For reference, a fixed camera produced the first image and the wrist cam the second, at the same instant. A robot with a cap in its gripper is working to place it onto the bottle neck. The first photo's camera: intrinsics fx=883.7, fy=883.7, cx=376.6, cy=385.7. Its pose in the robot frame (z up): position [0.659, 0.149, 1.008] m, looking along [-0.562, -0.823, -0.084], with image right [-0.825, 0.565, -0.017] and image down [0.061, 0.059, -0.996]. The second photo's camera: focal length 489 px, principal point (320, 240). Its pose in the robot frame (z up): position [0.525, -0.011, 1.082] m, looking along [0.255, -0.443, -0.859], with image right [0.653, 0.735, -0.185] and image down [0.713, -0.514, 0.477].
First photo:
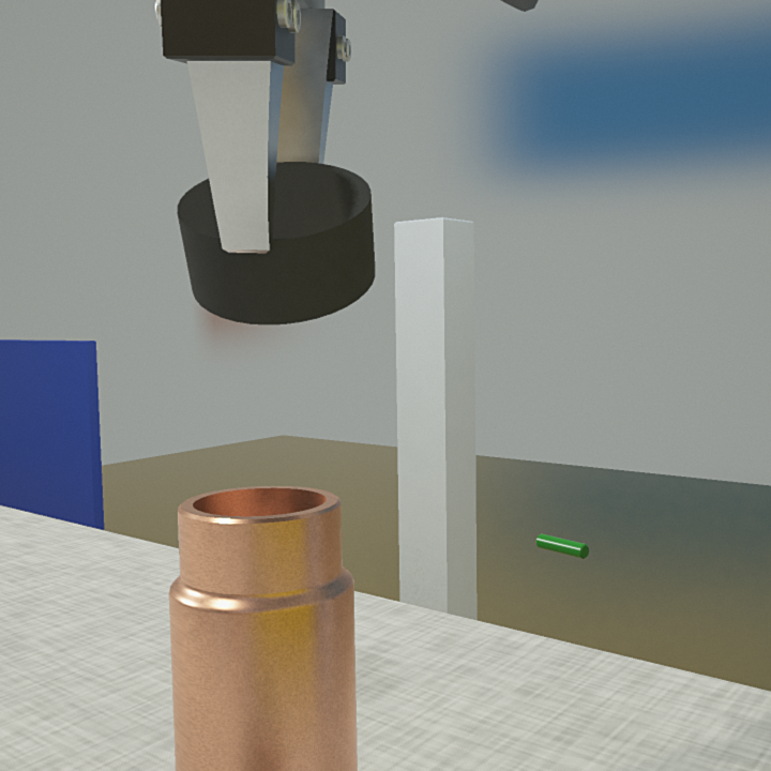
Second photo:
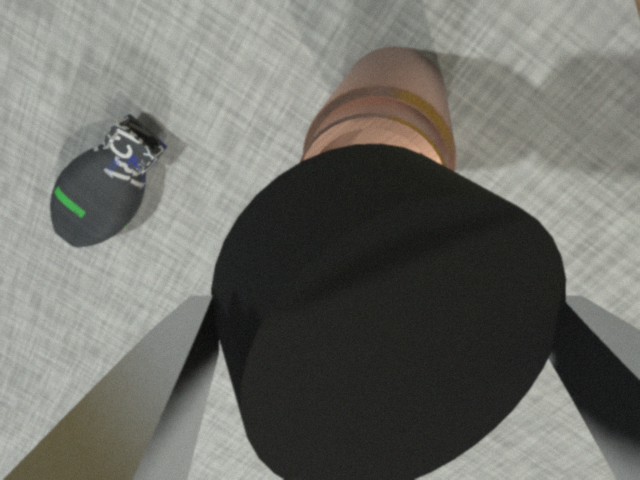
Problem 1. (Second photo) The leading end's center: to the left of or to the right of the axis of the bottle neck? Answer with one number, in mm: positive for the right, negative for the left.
0.7
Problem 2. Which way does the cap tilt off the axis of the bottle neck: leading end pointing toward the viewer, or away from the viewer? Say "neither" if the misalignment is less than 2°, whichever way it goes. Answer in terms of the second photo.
away
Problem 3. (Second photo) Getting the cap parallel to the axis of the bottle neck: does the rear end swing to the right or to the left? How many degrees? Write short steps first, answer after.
Leading end at (352, 280)
20 mm back along its center line: (415, 359)
If it were straight, that would be at (332, 367)
The difference has a component of 79.7 px to the right
At about 8.0 px/mm, that's 79.7 / 8.0 = 10.0 mm
Its rear end leans asin(10.0 / 20) = 30° that way, so its leading end points to the left
=> 30° left
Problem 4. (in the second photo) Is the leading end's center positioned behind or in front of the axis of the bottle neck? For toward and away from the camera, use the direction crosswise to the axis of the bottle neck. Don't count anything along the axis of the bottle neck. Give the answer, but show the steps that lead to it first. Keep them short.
The second photo: leading end at (352, 280), bottle neck at (370, 190)
The first photo: leading end at (284, 277), bottle neck at (260, 501)
Let g be the gap along the axis, d the offset away from the second photo's camera, and s the offset to the right in the second photo
s ≈ 0.7 mm
In the second photo it looks 14.7 mm out along the axis: 0.4 g + 0.92 d - 0.01 s = 14.7
In the first photo it looks 54.4 mm out along the axis: 0.98 g + 0.09 d - 0.19 s = 54.4
Solving: g = 56.4 mm, d = -8.5 mm
=> in front
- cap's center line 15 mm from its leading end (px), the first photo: (277, 221)
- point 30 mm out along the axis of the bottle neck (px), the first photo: (256, 384)
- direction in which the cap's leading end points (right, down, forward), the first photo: [0.05, 0.81, 0.58]
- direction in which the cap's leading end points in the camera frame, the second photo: [-0.34, -0.43, 0.84]
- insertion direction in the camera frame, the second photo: [0.18, -0.48, 0.86]
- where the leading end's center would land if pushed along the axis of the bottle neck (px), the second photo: (380, 161)
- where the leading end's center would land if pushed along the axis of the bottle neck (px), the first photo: (290, 503)
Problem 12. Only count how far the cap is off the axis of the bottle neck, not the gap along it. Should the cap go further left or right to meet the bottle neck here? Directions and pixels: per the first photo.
left
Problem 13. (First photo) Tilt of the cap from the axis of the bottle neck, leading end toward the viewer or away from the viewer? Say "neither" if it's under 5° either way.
away
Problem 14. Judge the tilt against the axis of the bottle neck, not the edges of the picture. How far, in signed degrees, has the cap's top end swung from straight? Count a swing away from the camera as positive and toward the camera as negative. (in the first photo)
-30°
